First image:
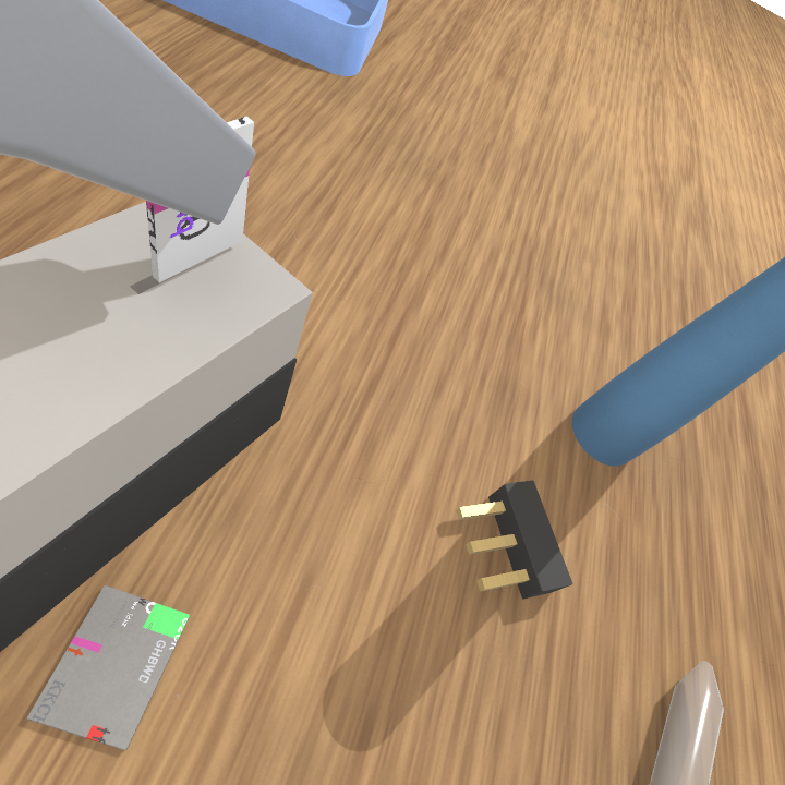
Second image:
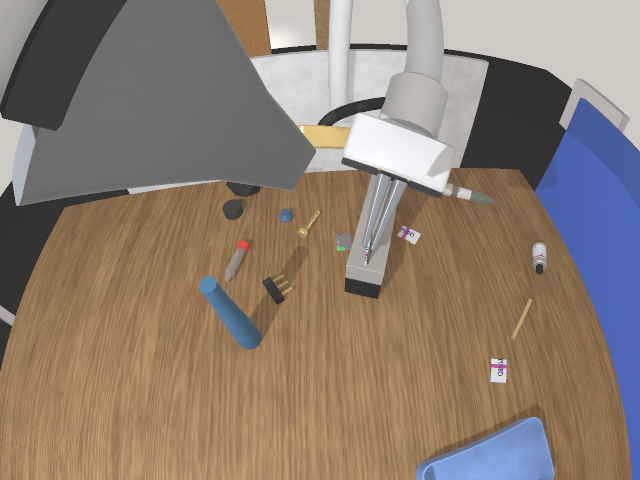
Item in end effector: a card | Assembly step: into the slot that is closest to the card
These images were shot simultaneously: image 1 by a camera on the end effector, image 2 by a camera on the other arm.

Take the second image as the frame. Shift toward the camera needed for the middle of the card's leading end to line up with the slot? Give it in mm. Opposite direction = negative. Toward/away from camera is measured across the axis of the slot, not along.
-3.9
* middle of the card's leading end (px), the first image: (200, 258)
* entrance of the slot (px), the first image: (180, 266)
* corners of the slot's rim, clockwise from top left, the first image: (129, 286), (217, 242), (225, 249), (138, 294)
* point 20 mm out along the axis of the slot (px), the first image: (178, 196)
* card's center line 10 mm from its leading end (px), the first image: (200, 225)
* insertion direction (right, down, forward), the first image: [-0.30, 0.52, 0.80]
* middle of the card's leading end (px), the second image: (367, 257)
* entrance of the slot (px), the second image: (369, 255)
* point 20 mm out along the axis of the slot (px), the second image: (371, 245)
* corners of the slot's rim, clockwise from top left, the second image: (370, 247), (372, 247), (368, 264), (366, 263)
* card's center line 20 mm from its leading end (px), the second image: (368, 247)
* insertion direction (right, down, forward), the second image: [0.05, 0.61, 0.79]
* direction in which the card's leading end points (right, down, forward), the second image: [0.05, 0.61, 0.79]
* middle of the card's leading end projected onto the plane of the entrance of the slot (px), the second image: (367, 257)
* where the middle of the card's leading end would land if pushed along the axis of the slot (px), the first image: (200, 264)
